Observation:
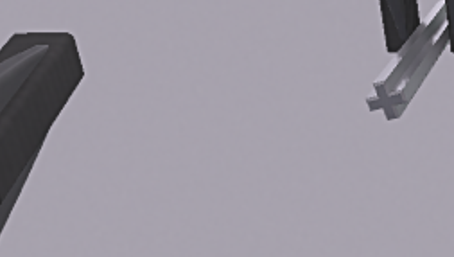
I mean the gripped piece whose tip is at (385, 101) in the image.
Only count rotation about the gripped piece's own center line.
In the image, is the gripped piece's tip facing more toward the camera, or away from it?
toward
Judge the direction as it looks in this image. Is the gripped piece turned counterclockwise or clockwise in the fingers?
counterclockwise
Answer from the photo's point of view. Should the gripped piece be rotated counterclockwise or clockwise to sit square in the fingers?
clockwise
